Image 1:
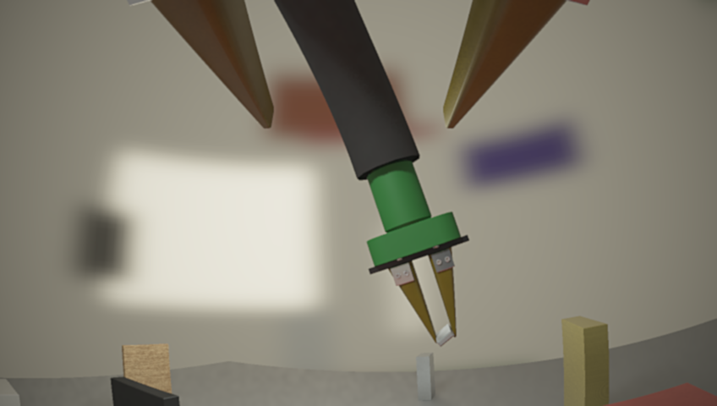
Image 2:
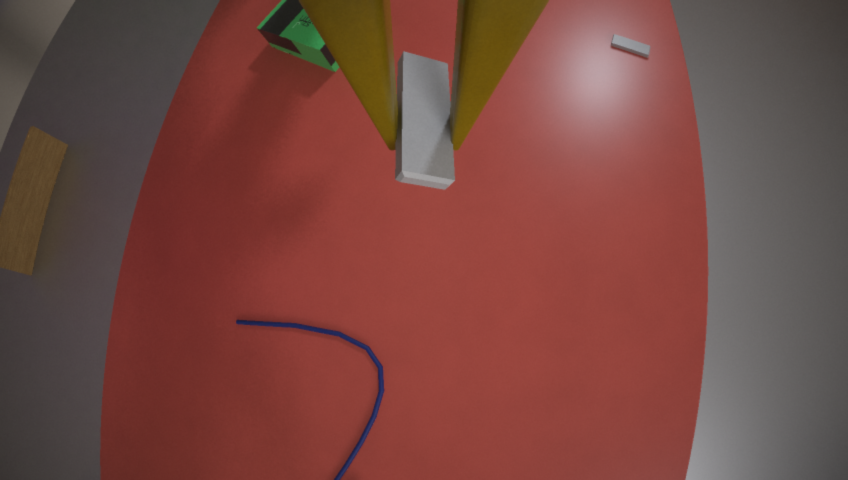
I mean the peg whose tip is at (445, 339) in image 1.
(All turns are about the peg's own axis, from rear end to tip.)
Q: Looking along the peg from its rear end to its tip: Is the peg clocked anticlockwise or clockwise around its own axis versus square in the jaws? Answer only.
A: clockwise
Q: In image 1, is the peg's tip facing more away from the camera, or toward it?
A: toward
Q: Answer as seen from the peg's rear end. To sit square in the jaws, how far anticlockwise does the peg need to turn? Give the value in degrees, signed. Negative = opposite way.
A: 23
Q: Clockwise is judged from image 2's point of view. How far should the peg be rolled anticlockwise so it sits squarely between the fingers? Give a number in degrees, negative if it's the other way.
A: 23
